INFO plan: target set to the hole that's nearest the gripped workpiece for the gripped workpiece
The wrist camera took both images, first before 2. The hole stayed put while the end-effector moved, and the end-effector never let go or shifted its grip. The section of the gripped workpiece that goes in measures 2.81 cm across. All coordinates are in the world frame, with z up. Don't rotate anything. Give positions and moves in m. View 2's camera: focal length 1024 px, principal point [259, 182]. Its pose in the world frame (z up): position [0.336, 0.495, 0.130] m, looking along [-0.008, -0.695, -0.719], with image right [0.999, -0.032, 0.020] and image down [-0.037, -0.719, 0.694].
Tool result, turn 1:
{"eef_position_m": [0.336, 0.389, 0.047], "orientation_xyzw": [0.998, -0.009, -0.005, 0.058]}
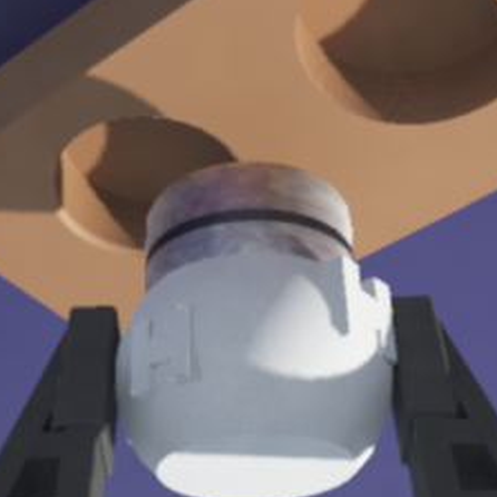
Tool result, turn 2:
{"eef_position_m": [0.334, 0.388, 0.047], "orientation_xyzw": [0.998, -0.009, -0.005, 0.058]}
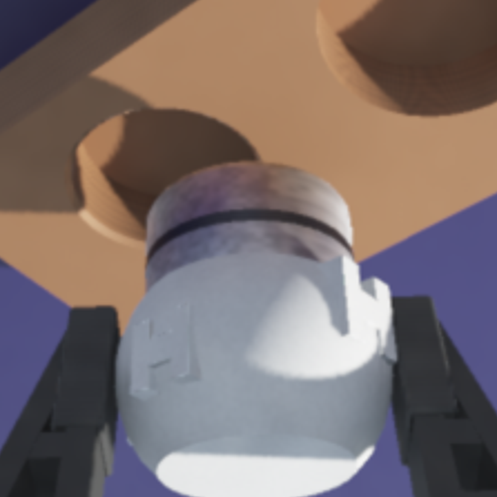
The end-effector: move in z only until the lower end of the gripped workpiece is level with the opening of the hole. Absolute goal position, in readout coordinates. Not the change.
[0.334, 0.388, 0.035]
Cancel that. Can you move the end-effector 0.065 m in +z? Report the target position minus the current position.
[0.000, 0.000, 0.065]
